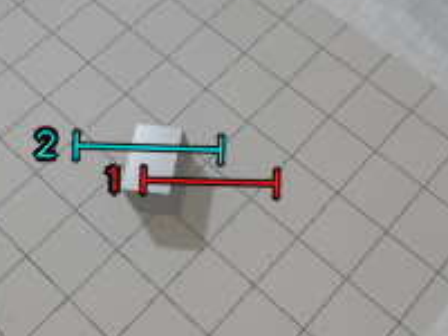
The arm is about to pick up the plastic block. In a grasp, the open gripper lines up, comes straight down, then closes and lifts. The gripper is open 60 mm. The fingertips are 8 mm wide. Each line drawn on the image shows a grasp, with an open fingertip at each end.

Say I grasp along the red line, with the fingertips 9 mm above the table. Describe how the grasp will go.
A finger hits the plastic block on the way in.
